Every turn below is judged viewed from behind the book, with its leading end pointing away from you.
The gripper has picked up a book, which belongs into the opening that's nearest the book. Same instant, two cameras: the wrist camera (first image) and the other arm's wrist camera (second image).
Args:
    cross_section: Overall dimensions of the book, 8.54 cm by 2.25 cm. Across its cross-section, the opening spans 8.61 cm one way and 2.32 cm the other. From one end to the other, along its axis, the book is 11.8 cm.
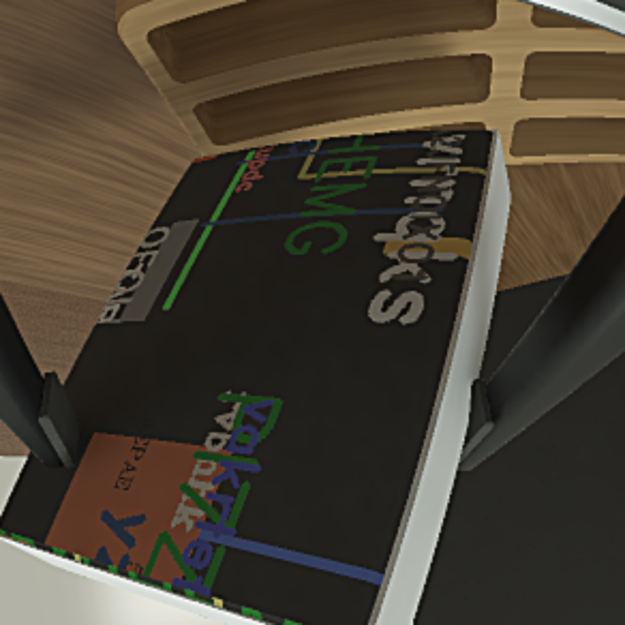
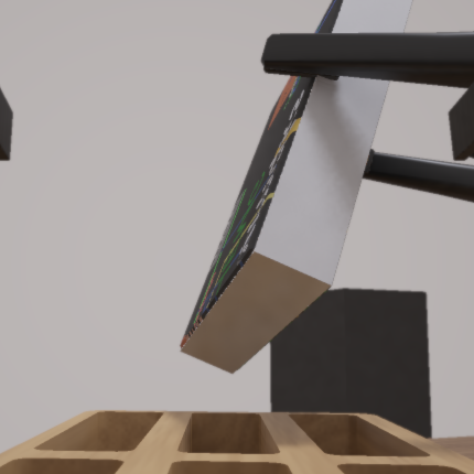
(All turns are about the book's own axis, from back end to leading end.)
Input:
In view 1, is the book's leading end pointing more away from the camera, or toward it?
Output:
Away
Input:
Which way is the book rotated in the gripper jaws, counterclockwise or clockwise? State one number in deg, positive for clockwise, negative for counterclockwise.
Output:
-29.4
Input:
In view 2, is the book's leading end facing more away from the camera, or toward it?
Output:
Toward
